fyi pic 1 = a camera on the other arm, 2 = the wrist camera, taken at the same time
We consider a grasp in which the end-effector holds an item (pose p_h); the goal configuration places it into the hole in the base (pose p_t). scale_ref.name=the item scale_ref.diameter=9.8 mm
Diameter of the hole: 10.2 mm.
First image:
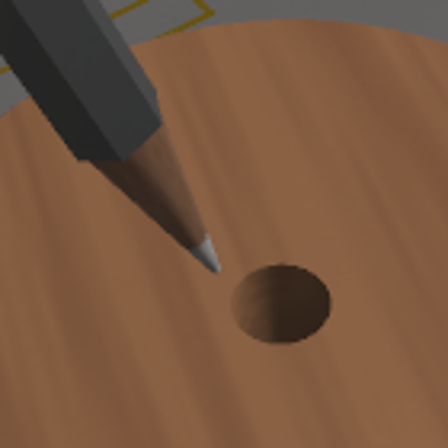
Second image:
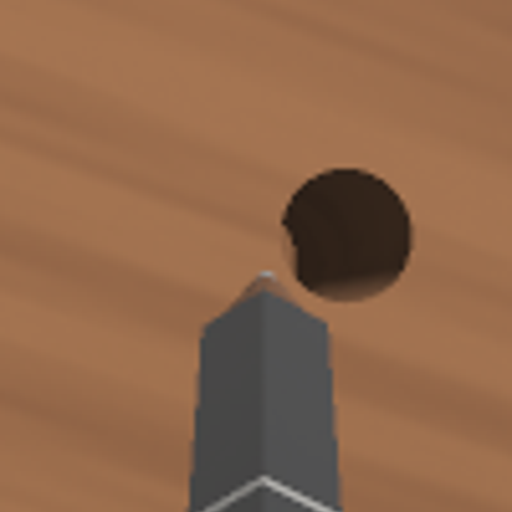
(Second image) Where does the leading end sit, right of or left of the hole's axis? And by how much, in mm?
7 mm left

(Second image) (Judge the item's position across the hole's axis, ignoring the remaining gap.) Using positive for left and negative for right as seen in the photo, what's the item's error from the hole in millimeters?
+7 mm

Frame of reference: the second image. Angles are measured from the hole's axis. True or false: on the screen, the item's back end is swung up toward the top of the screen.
False

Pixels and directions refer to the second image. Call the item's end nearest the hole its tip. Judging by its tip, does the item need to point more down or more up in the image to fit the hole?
down

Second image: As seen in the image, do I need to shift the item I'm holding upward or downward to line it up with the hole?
upward

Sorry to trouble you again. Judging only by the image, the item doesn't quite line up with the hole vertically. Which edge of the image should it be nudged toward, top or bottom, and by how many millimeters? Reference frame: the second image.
Top, 3 mm
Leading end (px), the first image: [216, 270]
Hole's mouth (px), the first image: [280, 303]
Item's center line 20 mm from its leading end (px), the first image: [132, 147]
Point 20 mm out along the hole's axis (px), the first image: [275, 169]
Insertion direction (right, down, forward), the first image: [0.02, 0.69, 0.73]
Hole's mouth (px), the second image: [346, 235]
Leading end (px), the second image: [266, 276]
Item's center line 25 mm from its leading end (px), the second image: [266, 367]
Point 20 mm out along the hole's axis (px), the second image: [408, 221]
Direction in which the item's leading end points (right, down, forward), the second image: [0.00, -0.24, 0.97]
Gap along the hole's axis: 2 mm
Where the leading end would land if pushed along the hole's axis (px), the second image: [261, 277]
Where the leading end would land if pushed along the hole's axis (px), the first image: [217, 280]
